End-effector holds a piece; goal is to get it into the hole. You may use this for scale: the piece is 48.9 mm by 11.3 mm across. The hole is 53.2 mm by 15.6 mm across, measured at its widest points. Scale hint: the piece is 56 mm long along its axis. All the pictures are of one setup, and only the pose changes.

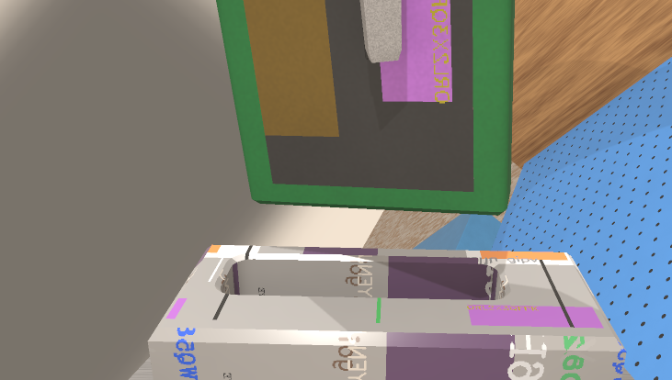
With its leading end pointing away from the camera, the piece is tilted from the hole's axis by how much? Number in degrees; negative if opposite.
4

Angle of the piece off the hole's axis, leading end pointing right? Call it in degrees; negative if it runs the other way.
5

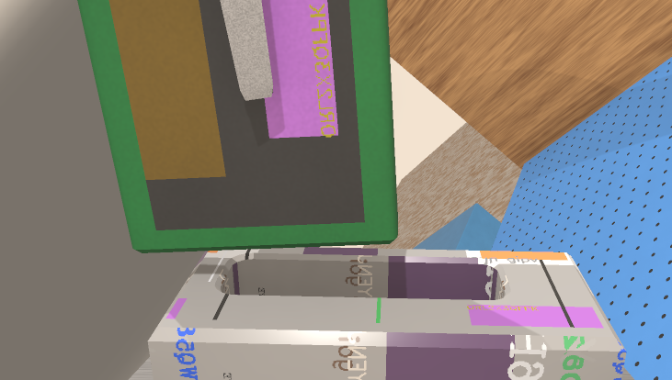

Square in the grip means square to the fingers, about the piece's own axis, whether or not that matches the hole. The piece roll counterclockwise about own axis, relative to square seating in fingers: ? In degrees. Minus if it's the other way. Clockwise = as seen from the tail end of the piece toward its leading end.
-15

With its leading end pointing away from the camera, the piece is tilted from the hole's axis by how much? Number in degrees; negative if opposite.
-1

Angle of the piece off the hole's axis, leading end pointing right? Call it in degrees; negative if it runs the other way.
4
